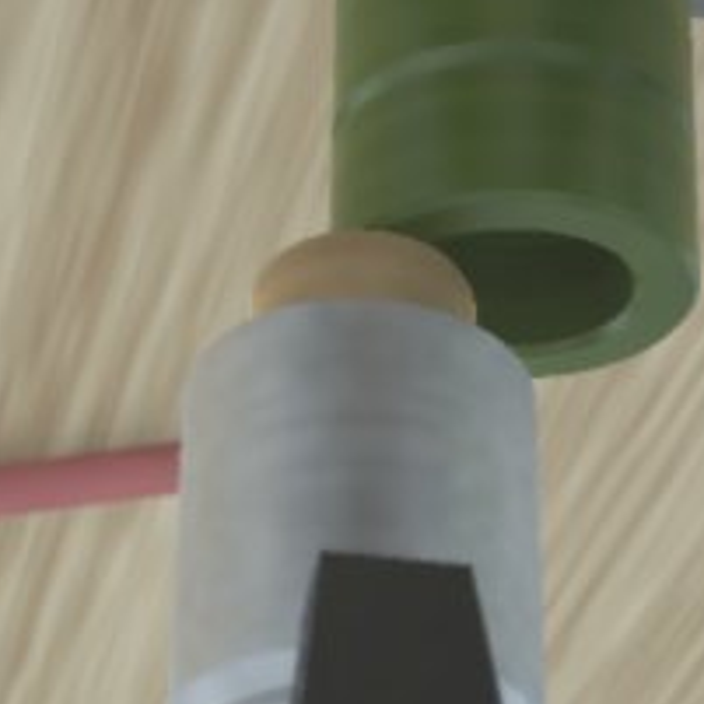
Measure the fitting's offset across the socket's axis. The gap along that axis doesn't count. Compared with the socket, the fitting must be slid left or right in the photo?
Right
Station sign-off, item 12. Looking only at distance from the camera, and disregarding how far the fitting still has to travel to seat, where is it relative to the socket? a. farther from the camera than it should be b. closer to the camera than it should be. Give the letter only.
b
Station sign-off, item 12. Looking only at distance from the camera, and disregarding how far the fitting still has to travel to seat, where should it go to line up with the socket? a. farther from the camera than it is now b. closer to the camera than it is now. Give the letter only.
a
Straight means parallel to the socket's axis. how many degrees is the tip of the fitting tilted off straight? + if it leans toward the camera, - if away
-7.9°
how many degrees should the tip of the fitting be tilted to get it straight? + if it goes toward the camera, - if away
+7.9°
